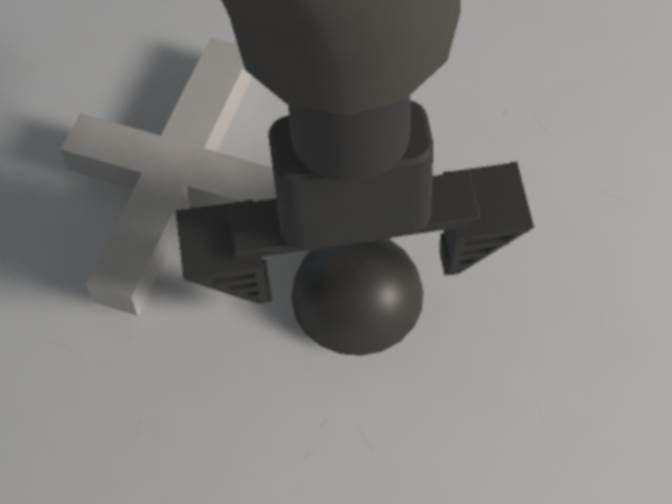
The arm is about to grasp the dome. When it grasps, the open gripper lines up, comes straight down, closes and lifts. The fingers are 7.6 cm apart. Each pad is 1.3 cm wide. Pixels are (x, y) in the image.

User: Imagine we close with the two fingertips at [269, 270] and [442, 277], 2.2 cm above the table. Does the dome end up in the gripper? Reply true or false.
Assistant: false
